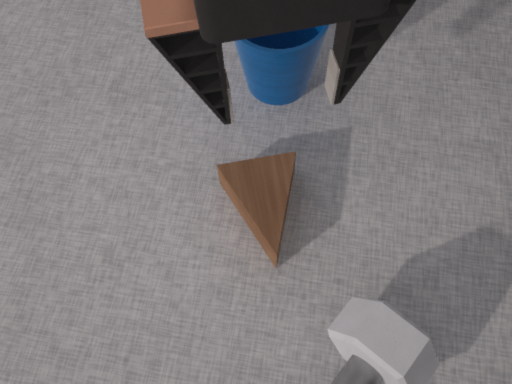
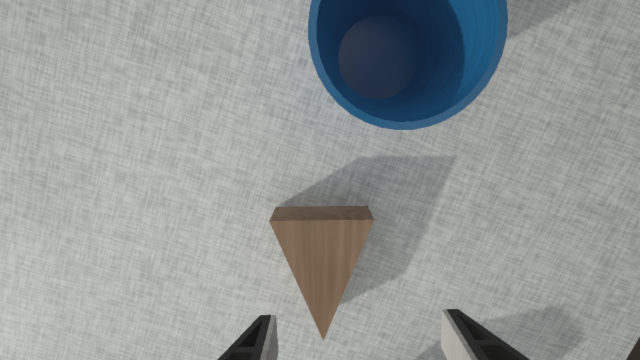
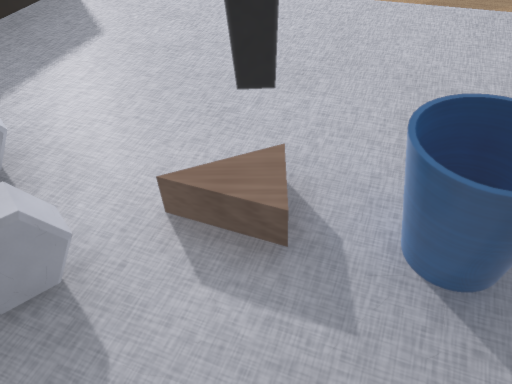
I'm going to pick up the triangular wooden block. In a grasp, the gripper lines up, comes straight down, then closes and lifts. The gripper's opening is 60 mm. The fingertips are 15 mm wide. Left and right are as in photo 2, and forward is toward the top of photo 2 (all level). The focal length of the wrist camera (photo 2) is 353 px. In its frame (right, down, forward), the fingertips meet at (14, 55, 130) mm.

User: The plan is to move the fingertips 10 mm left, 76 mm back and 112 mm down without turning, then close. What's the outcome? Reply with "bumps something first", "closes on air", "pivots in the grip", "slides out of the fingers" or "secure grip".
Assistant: closes on air
